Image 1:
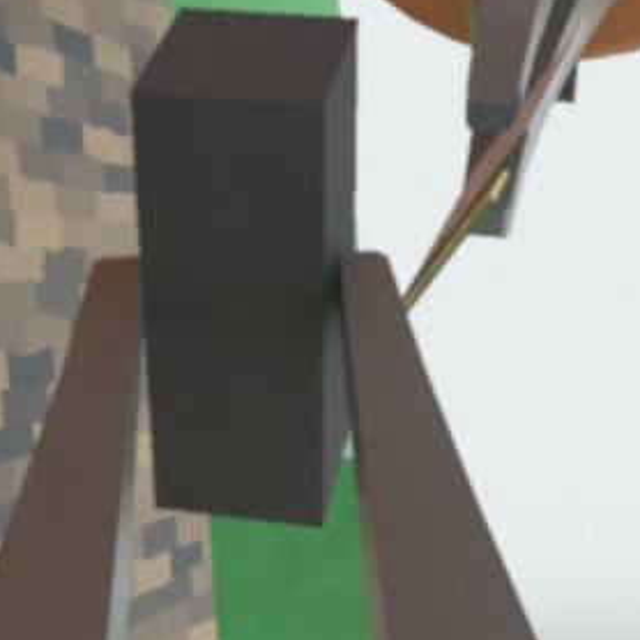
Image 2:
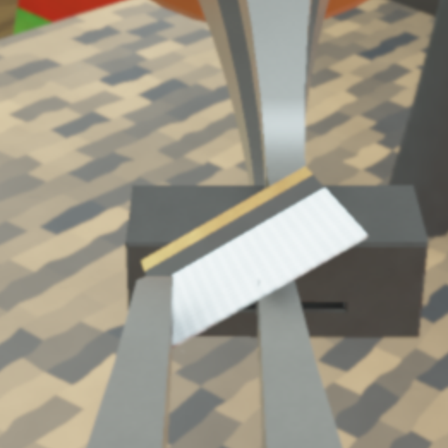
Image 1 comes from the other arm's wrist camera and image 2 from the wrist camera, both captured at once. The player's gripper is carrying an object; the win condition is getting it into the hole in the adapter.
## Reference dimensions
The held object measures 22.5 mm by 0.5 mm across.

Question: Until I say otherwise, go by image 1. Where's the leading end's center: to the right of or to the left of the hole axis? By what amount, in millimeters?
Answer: 15.5 mm right
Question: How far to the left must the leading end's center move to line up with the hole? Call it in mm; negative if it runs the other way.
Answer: 15.5
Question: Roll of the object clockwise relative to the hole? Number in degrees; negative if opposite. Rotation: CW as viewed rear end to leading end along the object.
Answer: -28
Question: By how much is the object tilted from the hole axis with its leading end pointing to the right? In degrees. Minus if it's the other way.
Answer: -9
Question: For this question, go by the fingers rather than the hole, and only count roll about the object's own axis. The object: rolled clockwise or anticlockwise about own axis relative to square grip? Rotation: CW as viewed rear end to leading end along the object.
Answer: Anticlockwise
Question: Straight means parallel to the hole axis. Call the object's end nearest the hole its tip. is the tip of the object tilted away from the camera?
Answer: yes
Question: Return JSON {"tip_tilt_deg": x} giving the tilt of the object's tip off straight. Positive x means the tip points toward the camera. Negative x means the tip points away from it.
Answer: {"tip_tilt_deg": -12}
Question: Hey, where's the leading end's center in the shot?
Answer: (429, 280)
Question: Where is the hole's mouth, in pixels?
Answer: (247, 246)
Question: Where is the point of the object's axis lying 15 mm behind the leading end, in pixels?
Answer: (483, 180)
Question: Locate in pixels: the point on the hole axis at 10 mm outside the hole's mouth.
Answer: (270, 190)
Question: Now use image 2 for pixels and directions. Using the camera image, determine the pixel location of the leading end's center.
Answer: (223, 215)
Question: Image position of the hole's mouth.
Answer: (254, 307)
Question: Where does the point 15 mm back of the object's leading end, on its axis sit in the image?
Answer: (245, 252)
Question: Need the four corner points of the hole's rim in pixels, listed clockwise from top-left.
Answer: (163, 303), (345, 303), (345, 310), (164, 310)
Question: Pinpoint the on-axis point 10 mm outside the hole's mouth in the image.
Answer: (256, 350)
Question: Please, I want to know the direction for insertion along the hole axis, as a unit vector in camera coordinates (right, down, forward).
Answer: [0.02, -0.54, 0.84]
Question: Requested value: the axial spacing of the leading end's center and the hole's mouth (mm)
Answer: 3.5
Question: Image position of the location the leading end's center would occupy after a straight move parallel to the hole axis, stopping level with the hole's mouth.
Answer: (223, 201)
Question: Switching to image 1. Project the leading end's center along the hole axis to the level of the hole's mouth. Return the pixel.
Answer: (424, 302)
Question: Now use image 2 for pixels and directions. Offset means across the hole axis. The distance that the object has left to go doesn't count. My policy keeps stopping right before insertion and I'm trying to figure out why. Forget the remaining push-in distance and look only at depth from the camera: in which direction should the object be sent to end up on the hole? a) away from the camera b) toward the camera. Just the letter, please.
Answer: a
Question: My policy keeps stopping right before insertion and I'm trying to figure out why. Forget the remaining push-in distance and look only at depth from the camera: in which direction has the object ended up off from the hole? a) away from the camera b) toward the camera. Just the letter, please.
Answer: b
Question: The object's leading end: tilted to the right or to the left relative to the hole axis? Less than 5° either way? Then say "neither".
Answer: Left
